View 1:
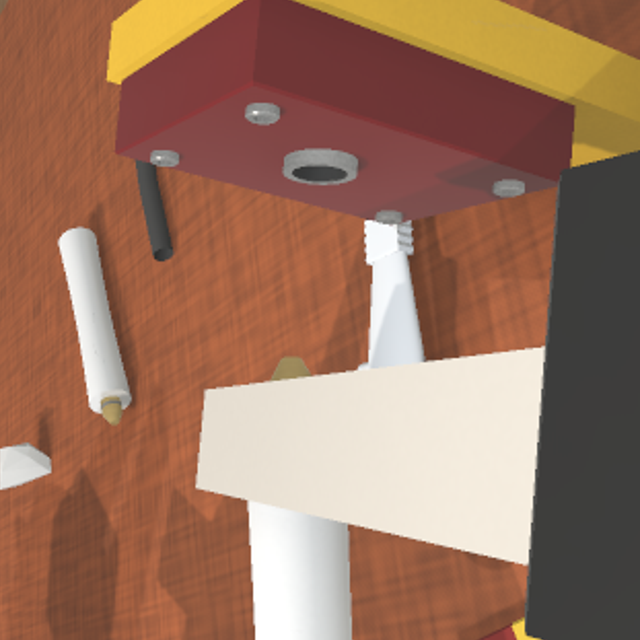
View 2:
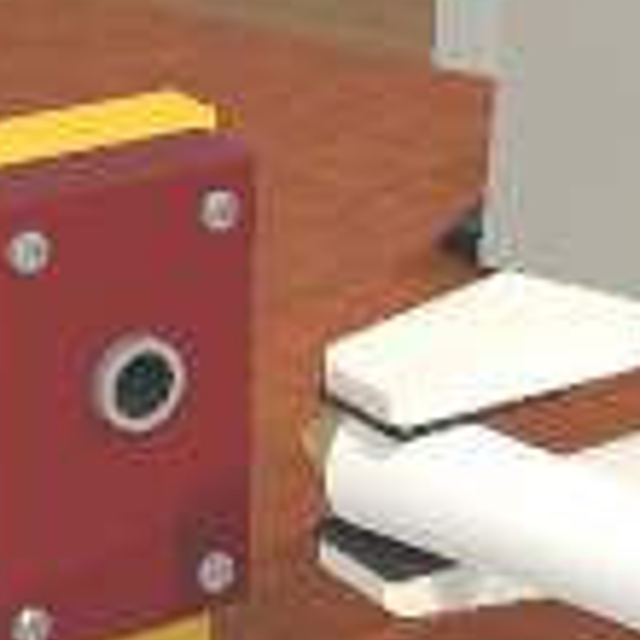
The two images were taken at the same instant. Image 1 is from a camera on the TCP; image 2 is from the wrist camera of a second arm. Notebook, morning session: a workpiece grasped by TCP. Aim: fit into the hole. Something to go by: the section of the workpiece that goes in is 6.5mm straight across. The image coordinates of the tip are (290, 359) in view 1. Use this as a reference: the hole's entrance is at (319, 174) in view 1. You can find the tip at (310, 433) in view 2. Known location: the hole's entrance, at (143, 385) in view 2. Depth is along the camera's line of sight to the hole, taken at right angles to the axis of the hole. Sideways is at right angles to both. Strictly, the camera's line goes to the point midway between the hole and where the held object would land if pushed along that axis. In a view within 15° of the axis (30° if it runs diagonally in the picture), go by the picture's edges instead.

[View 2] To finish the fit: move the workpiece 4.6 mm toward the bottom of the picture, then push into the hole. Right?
No. Tilt the workpiece's tail end 8° toward the bottom of the picture and 10° to the near side, pivoting on its tip. Then make that move, and guide it straight in.
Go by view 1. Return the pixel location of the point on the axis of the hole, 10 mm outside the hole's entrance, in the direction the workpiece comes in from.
(313, 244)
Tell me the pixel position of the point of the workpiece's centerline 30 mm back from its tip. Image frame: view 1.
(301, 587)
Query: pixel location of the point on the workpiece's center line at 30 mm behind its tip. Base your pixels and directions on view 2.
(554, 526)
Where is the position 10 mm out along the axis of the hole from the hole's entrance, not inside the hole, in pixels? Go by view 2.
(195, 417)
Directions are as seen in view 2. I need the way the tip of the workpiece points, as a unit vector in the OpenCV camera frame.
[-0.72, -0.18, 0.67]
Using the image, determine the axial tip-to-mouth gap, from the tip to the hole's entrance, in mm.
26.9 mm
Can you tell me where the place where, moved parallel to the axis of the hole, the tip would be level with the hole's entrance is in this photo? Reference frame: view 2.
(163, 347)
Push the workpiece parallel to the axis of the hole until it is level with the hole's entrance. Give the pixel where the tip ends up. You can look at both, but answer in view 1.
(308, 163)
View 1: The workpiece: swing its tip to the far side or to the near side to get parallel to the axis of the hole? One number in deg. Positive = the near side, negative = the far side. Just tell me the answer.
10
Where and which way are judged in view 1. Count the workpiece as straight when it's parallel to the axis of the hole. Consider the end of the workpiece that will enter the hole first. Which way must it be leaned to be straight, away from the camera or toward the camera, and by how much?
Toward the camera, 10°
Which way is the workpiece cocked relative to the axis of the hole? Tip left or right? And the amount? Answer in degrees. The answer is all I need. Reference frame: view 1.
Left, 7°
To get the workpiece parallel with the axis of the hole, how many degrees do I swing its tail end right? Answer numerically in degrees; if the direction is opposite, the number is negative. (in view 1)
-7
